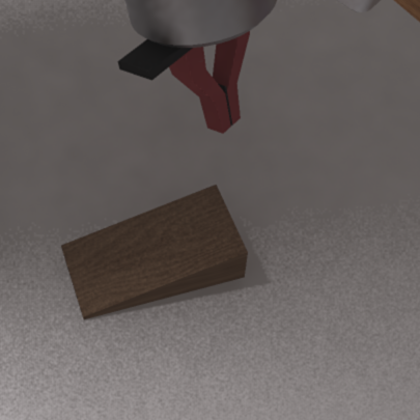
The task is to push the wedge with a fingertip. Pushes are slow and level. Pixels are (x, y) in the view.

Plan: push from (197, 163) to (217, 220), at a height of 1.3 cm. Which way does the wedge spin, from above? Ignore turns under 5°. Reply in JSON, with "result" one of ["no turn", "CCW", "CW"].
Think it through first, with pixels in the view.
In the view, it goes mostly down.
The center of mass is at (172, 248).
The push's line passes right of the center of mass.
Pushing down, right of the center of mass, turns it clockwise.
Answer: {"result": "CW"}
